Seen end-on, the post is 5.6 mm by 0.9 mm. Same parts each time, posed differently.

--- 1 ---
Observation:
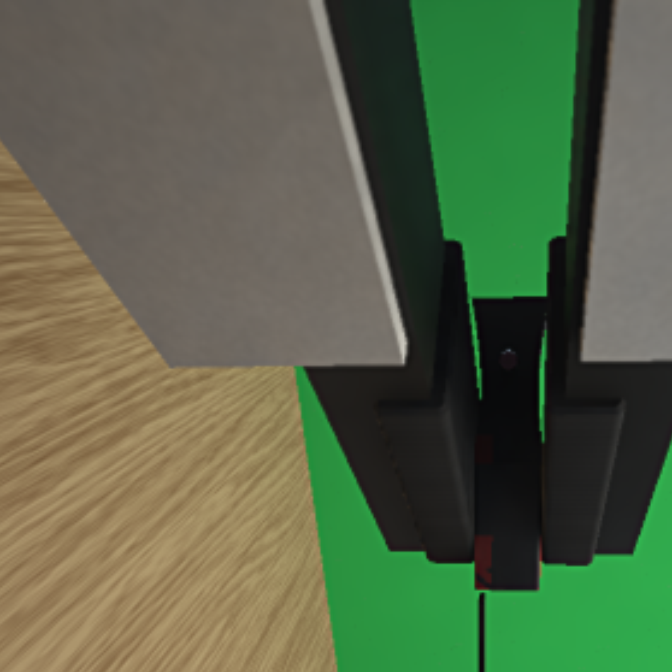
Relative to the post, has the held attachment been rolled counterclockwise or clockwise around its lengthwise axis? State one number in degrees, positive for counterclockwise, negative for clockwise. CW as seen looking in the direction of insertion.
-2.2

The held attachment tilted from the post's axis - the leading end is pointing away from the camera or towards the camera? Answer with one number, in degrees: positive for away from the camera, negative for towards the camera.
0.0

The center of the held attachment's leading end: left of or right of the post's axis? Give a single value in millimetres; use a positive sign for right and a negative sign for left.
+4.1

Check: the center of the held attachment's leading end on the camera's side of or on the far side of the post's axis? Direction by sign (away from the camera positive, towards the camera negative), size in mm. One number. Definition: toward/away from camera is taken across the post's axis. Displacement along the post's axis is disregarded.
+0.5

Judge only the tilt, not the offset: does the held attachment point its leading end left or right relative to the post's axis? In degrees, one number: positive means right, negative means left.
0.0

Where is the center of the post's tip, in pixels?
(481,596)

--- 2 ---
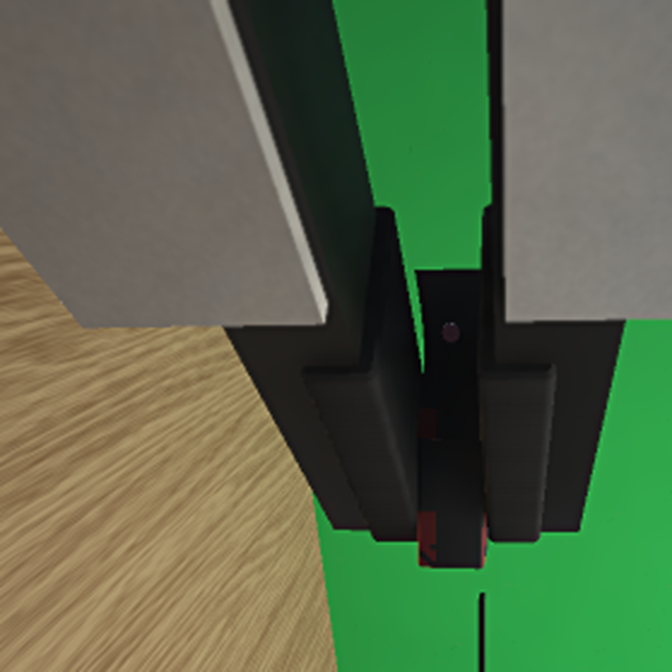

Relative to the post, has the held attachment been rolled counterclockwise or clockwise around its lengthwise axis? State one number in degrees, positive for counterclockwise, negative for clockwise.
0.0

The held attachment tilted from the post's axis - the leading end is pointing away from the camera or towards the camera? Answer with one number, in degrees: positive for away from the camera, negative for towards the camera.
+0.1

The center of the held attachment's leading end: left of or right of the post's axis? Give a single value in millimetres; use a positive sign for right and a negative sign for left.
-4.1

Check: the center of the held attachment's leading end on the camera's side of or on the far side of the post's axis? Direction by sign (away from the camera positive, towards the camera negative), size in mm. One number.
+0.3

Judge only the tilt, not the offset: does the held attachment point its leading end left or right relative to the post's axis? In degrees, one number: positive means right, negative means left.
-1.0

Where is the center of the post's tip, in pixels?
(481,596)

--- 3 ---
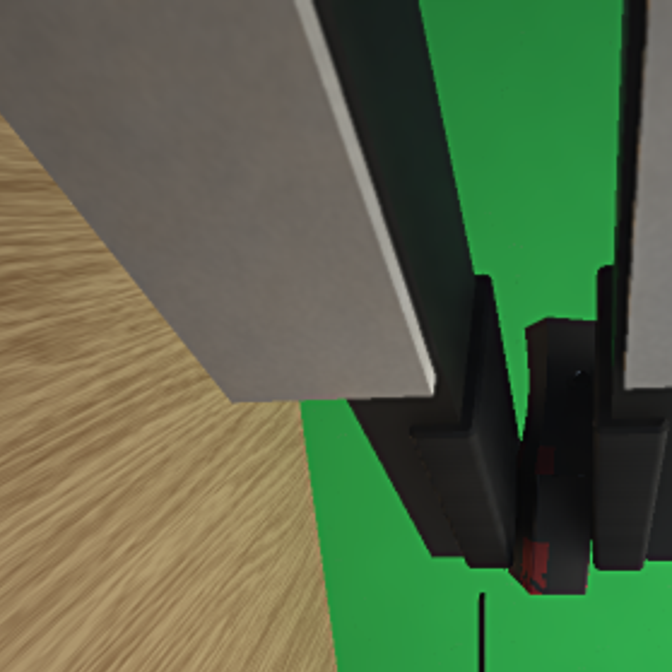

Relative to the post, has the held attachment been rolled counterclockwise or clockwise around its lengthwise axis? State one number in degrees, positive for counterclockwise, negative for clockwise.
+13.3

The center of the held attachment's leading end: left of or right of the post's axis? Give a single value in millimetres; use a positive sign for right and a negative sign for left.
+9.8

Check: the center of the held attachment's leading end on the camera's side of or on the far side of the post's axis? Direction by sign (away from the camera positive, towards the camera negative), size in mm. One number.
+6.4

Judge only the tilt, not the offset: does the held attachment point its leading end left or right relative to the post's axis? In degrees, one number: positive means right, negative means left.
-3.6

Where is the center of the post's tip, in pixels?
(481,596)

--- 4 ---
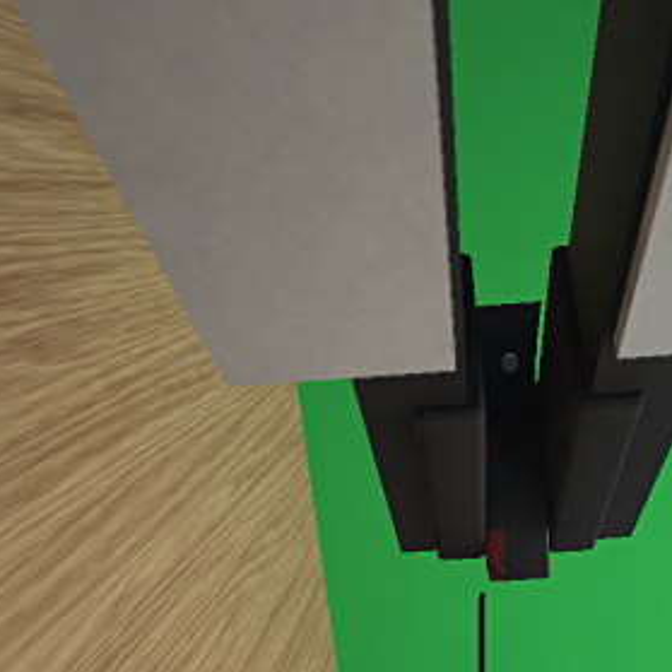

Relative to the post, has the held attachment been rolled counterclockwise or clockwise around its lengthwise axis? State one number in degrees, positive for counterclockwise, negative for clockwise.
+4.7

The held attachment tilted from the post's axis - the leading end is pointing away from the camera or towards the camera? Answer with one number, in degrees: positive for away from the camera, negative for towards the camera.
-0.1

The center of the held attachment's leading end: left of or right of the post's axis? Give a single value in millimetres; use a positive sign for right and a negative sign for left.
+5.3

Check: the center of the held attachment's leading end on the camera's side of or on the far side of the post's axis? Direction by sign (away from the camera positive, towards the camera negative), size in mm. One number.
+6.3

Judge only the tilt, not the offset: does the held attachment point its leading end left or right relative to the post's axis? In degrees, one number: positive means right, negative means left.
+3.7

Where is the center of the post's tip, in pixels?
(481,596)

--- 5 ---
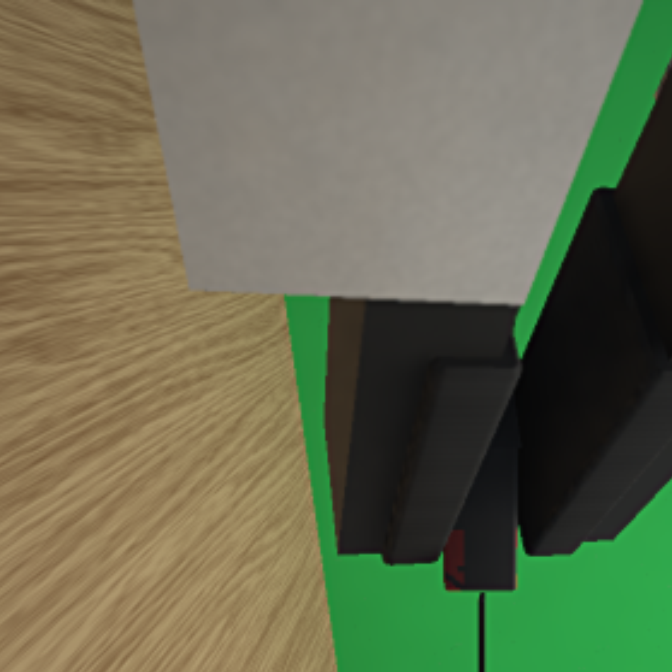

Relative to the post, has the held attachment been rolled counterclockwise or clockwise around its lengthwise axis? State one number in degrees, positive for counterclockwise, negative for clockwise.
+4.0

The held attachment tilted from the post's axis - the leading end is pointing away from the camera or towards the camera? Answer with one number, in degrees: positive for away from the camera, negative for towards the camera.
+0.8

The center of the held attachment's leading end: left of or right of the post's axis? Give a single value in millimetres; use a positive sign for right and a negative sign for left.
-0.4

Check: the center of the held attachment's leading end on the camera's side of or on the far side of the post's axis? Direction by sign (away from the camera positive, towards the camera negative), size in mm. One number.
-9.2

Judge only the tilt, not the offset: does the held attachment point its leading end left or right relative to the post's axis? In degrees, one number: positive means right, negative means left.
0.0

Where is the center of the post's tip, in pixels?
(481,596)

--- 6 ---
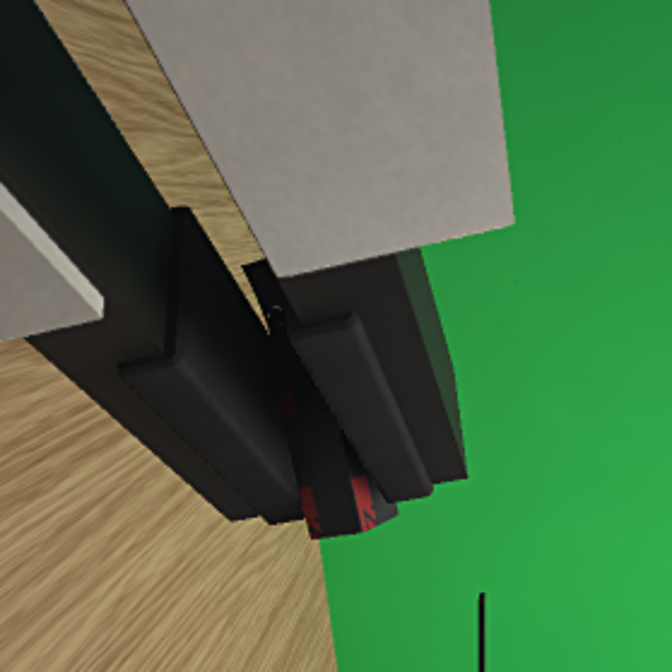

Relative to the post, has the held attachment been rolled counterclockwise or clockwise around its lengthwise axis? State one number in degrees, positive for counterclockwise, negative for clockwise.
-13.6

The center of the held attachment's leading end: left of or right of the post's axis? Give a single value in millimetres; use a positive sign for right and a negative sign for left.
-19.0

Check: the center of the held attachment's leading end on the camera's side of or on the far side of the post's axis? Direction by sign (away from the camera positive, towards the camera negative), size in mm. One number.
+7.2

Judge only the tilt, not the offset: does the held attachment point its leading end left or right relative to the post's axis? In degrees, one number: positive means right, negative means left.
+10.4

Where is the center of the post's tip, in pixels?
(481,596)

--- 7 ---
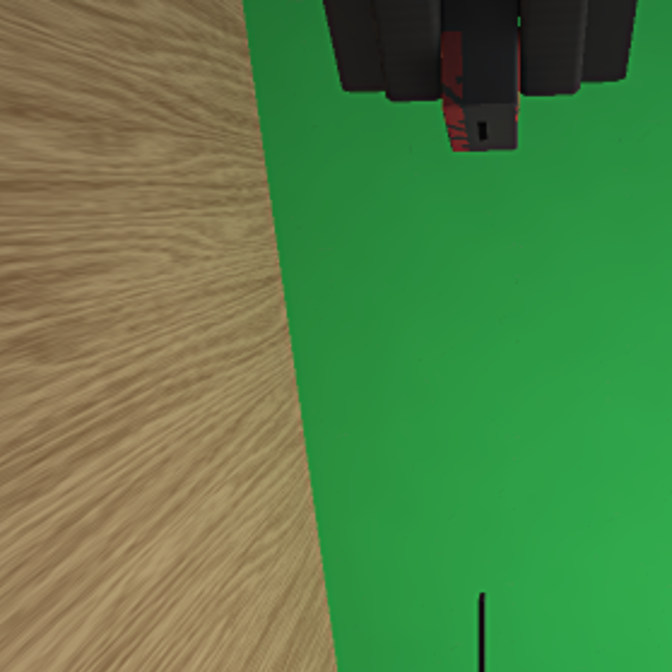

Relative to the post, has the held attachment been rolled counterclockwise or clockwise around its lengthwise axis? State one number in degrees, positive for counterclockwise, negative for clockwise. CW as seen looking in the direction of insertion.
0.0

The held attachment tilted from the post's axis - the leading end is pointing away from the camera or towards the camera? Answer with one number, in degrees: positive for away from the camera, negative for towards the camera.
0.0

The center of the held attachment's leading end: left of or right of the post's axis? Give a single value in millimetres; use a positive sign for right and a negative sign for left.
0.0

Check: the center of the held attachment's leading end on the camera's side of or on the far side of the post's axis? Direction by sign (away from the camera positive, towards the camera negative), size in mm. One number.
0.0

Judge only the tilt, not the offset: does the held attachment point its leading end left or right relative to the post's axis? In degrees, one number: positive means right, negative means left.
0.0

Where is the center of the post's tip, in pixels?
(481,596)

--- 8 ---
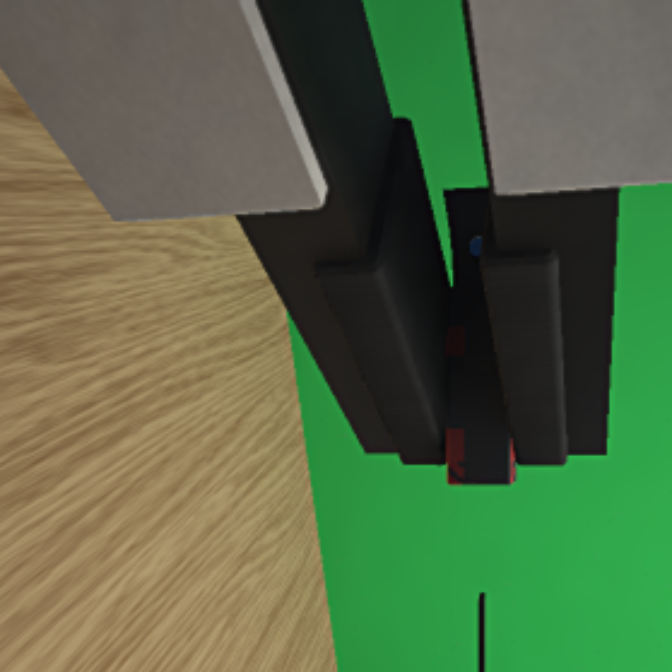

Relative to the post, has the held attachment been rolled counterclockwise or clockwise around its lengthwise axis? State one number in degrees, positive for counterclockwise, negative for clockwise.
-3.5

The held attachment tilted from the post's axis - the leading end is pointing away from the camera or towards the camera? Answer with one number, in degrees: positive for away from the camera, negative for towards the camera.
-2.4

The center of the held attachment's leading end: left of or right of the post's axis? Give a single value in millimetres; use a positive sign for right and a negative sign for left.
+0.3

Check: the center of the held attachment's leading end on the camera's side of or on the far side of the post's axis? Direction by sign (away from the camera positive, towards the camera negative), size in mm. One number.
+4.3

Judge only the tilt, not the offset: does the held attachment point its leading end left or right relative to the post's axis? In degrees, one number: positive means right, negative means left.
-0.1

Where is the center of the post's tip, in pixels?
(481,596)
